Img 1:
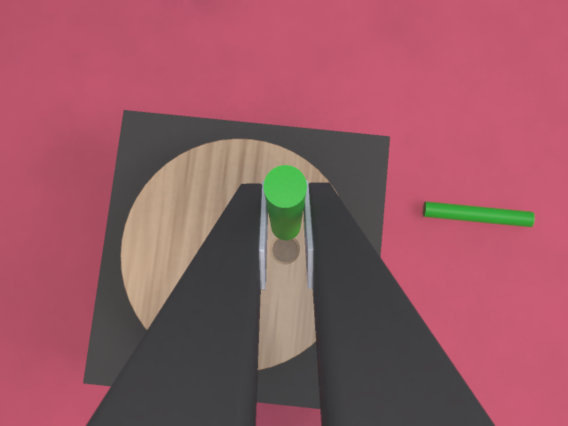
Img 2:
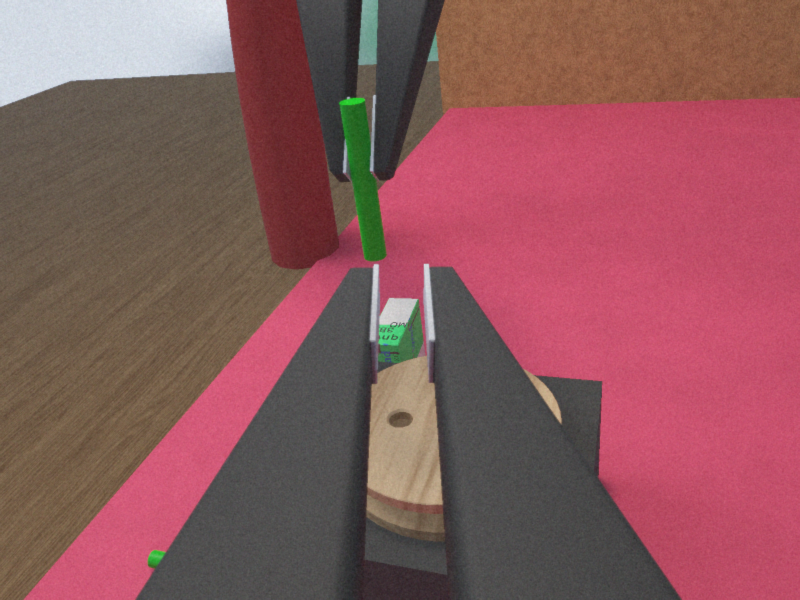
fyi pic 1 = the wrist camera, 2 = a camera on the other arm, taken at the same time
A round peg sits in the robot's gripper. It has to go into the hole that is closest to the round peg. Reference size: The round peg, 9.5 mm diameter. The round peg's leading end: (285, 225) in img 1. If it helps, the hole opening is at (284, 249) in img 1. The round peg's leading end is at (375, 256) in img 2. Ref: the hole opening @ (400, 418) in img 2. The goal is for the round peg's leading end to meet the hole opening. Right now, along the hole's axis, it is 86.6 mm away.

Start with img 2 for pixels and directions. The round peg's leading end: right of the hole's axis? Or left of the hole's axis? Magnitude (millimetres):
Left, 0.3 mm

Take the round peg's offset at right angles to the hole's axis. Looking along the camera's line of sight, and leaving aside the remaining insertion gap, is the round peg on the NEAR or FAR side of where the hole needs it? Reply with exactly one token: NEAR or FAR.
FAR
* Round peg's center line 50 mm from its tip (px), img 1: (285, 197)
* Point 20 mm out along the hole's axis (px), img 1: (284, 244)
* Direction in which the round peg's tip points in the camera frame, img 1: [0.01, 0.15, 0.99]
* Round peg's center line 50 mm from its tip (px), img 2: (357, 139)
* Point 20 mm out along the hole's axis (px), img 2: (395, 384)
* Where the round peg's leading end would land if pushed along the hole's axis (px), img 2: (399, 416)
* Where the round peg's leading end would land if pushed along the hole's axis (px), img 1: (286, 251)

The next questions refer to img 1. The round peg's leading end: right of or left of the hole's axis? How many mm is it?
Right, 0.6 mm

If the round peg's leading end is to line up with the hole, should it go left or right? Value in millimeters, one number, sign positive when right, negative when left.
-0.6
